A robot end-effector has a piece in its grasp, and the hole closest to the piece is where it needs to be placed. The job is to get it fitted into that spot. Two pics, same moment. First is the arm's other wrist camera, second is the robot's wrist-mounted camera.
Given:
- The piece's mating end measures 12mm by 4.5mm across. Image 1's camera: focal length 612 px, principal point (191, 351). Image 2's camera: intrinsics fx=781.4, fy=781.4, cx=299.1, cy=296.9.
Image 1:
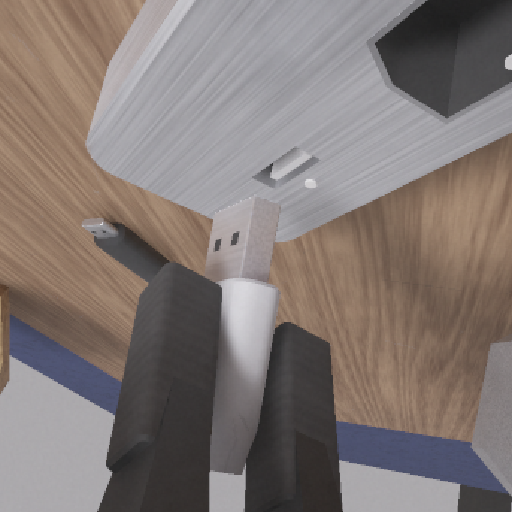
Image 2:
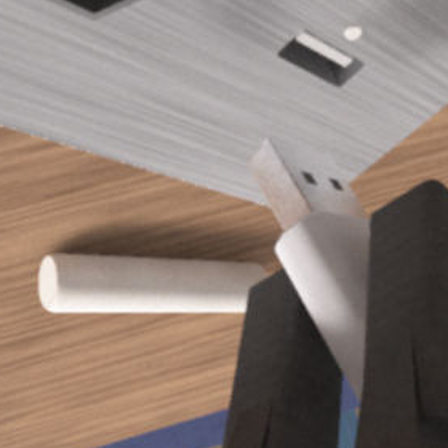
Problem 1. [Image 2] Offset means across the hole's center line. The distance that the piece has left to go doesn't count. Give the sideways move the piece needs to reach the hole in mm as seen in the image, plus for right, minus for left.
+8.3 mm
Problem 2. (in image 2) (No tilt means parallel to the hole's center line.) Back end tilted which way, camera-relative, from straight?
Away from the camera.
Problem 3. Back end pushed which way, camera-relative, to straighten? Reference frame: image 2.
Toward the camera.
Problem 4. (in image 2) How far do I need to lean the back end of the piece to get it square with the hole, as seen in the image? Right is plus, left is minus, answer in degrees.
-8.7°
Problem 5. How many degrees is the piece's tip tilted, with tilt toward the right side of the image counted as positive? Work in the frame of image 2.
-8.7°
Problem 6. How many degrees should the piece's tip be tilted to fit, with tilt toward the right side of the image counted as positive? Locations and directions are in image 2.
8.7°
